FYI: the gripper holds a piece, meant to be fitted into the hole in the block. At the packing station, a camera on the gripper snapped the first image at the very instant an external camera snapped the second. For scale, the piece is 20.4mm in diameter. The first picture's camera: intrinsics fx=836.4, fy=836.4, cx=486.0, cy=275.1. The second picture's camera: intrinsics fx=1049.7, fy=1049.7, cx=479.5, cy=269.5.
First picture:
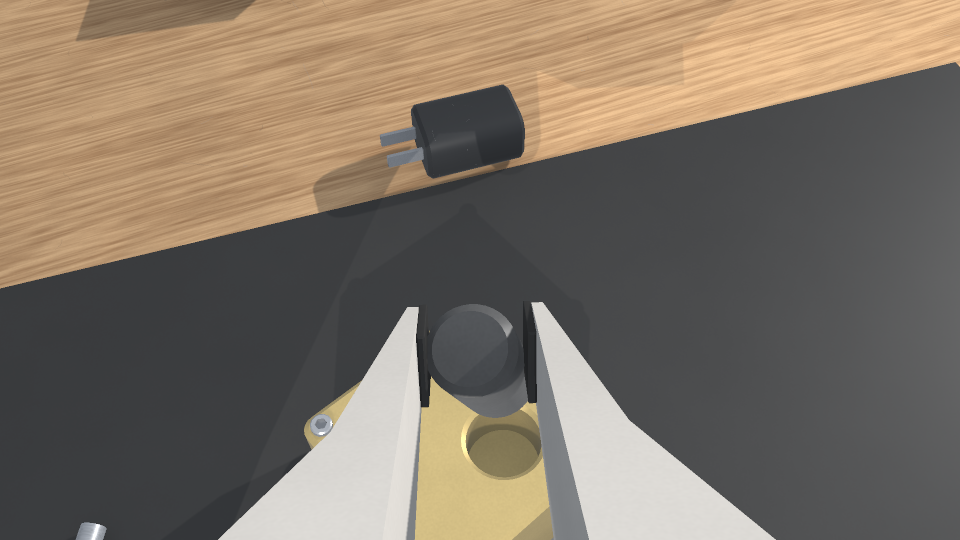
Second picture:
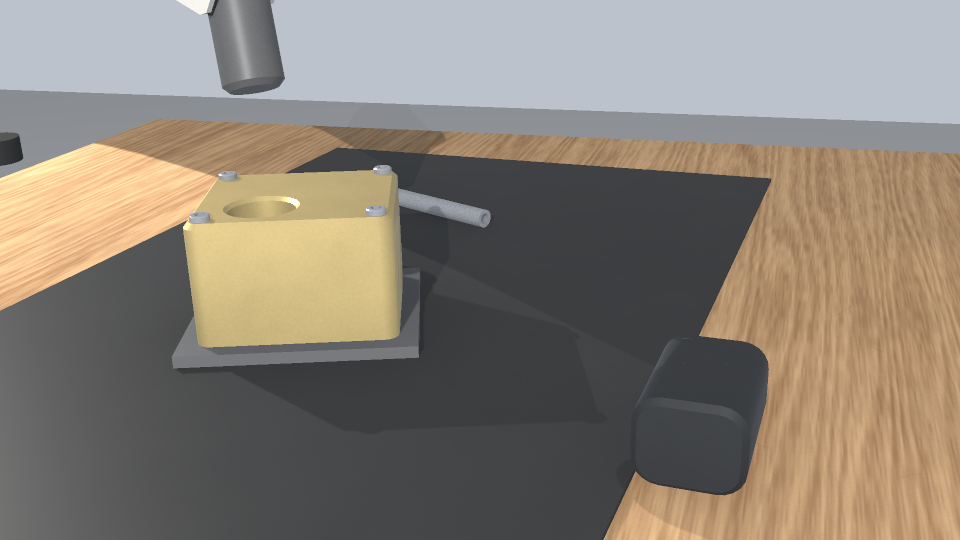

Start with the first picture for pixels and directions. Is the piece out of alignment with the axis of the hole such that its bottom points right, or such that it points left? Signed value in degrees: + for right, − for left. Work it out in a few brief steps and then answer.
Bottom at (496, 379)
30 mm back along its center line: (478, 359)
If it were straight, that would be at (497, 319)
The difference has a component of 17.4 px left
At about 4.38 px/mm, that's 17.4 / 4.38 = 4.0 mm
Its upper end leans asin(4.0 / 30) = 8° that way, so its bottom points right
So: 8

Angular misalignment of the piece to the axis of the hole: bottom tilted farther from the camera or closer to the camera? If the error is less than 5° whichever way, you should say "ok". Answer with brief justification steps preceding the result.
Bottom at (496, 379)
30 mm back along its center line: (478, 359)
If it were straight, that would be at (497, 319)
The difference has a component of 35.7 px closer to the camera
At about 3.82 px/mm, that's 35.7 / 3.82 = 9.3 mm
Its upper end leans asin(9.3 / 30) = 18° that way, so its bottom points farther from the camera
So: Farther
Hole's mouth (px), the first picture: (503, 438)
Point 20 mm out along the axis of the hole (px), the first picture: (504, 410)
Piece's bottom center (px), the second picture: (254, 89)
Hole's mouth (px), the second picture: (261, 206)
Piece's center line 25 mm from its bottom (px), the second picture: (240, 13)
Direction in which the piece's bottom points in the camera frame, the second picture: [0.18, 0.98, 0.05]
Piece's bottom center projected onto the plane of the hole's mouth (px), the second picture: (266, 204)
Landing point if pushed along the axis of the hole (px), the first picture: (496, 439)
